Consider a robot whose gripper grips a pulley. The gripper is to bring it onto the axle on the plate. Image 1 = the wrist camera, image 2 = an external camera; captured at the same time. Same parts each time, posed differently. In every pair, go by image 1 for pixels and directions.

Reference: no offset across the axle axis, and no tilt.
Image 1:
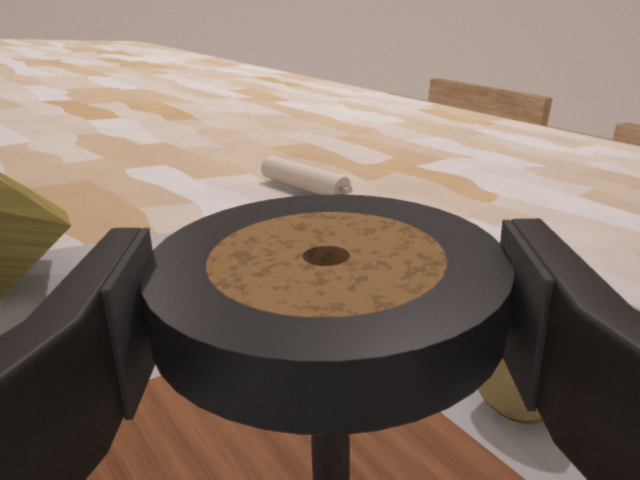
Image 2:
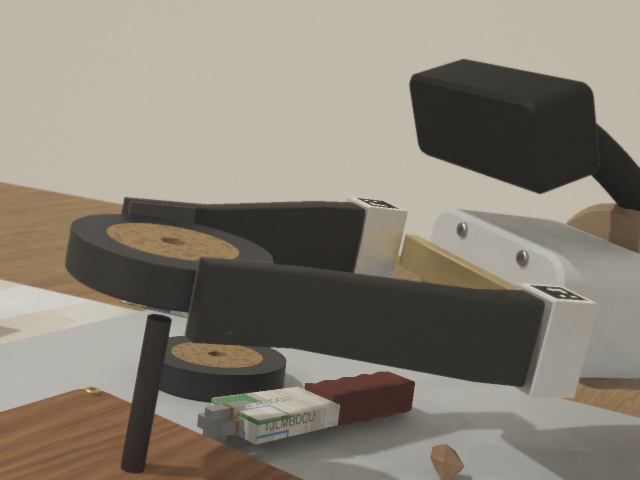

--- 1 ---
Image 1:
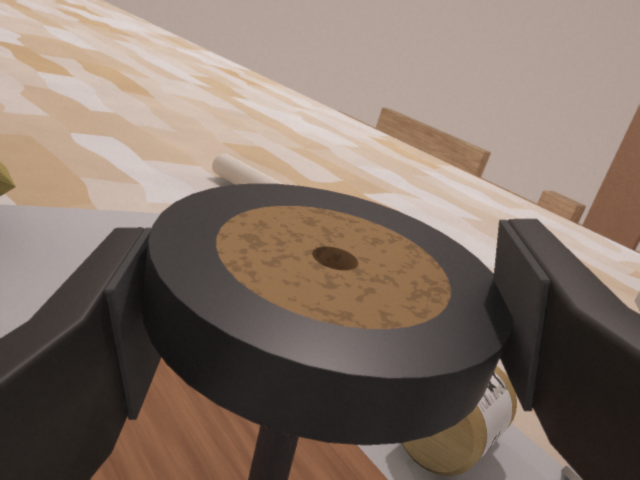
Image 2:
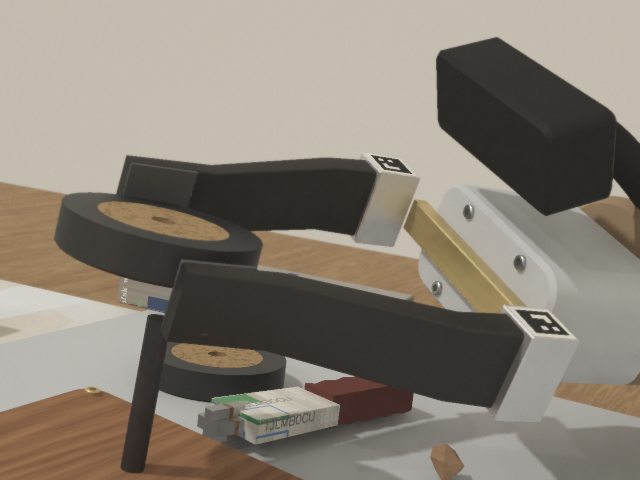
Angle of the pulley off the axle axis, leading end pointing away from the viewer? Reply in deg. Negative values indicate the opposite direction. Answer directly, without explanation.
+2.9
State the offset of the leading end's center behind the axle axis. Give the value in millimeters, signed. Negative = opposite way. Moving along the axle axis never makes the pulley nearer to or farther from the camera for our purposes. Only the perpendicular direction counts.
+4
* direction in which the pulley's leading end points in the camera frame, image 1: [-0.22, 0.88, 0.43]

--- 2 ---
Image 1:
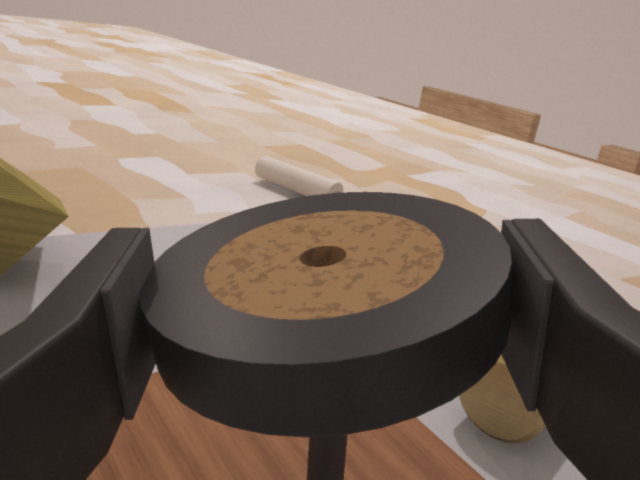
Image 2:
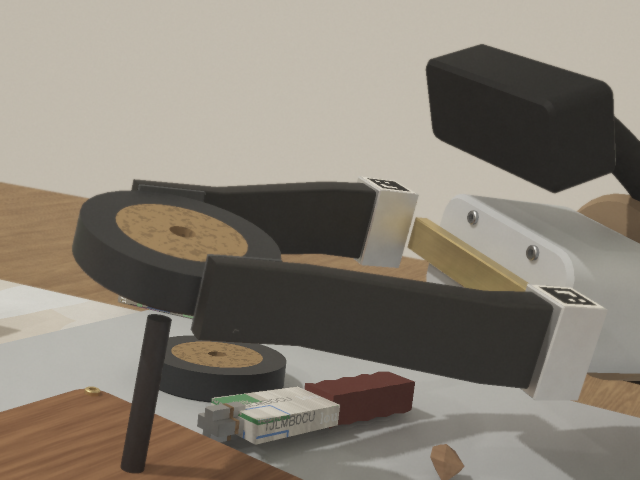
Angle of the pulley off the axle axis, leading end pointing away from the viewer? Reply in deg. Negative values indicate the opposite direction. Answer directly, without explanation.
+0.7
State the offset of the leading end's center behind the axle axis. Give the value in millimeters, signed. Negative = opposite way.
-1
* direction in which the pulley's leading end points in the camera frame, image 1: [0.11, 0.91, 0.41]

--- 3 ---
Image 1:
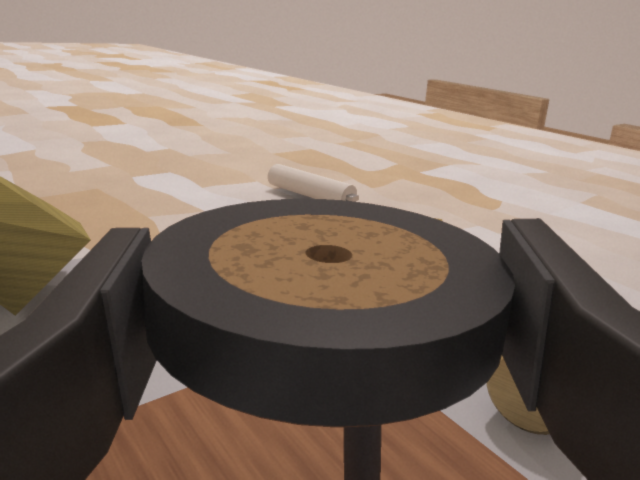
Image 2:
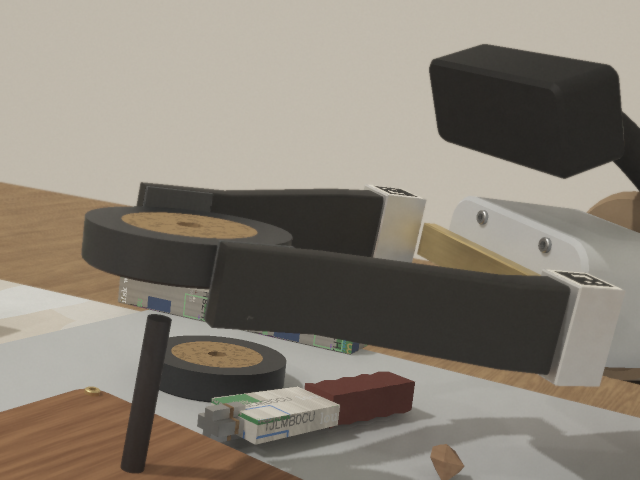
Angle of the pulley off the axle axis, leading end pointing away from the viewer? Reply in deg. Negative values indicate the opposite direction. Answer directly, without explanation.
-2.8
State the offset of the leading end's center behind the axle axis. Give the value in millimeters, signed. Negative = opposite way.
-2
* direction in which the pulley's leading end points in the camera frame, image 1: [-0.06, 0.93, 0.36]
